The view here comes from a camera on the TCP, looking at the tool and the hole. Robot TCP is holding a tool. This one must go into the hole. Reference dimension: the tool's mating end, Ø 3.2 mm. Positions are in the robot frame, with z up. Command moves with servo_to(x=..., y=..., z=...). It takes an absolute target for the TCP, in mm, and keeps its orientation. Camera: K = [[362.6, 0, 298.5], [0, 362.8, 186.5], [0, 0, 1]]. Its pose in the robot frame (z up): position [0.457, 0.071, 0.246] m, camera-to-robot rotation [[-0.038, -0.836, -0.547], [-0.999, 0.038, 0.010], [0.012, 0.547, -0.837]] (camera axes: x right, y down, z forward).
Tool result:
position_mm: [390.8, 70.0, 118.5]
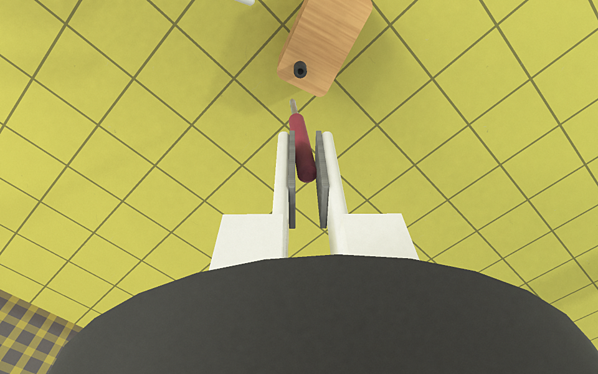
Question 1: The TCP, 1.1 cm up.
servo_to(x=390.8, y=70.0, z=129.5)
